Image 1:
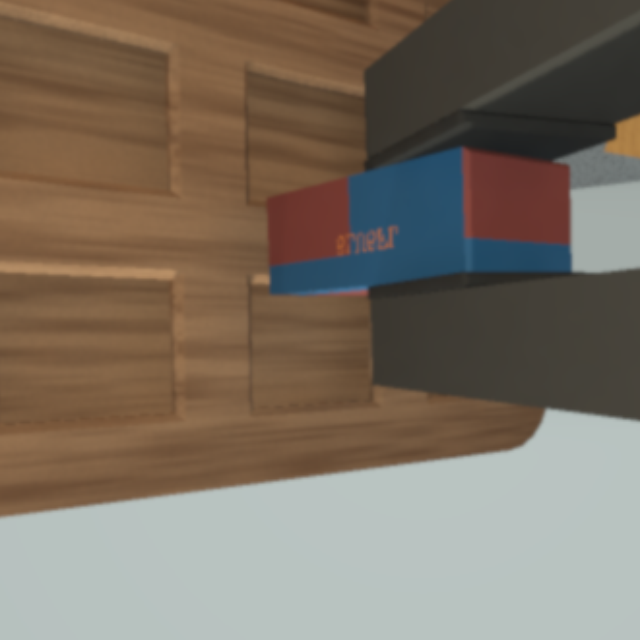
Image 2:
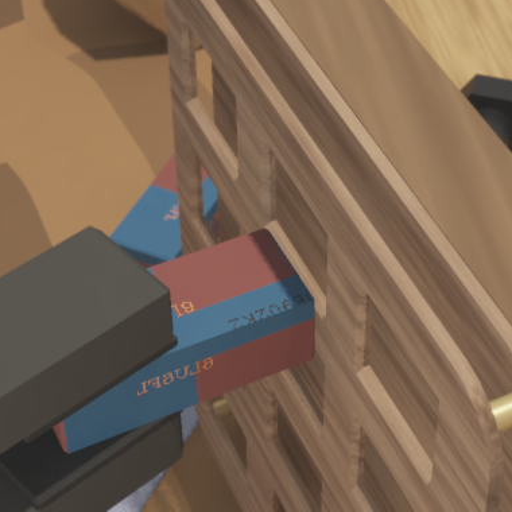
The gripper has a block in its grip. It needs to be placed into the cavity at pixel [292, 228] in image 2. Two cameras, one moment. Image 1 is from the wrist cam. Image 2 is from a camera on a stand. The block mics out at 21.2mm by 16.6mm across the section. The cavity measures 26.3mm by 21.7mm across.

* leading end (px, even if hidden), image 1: [318, 249]
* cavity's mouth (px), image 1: [319, 345]
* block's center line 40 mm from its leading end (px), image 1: [474, 224]
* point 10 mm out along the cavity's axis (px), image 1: [352, 344]
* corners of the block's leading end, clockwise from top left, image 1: [268, 202], [361, 210], [363, 292], [271, 291]
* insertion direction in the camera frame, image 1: [-0.66, -0.03, 0.75]
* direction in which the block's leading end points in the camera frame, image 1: [-0.66, -0.02, 0.76]
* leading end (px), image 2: [292, 291]
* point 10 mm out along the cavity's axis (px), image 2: [243, 245]
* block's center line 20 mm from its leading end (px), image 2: [195, 327]
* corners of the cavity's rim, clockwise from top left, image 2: [263, 142], [324, 234], [322, 315], [264, 223]
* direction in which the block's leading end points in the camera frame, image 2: [0.86, -0.28, 0.42]
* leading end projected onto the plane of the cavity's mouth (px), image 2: [293, 291]
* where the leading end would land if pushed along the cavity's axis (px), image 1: [317, 249]

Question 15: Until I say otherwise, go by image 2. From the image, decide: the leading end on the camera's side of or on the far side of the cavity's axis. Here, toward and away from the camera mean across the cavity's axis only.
far side

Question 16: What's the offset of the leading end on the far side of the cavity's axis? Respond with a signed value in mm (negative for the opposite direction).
+13.0

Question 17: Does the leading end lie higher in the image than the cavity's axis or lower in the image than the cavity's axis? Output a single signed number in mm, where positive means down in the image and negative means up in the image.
+11.3
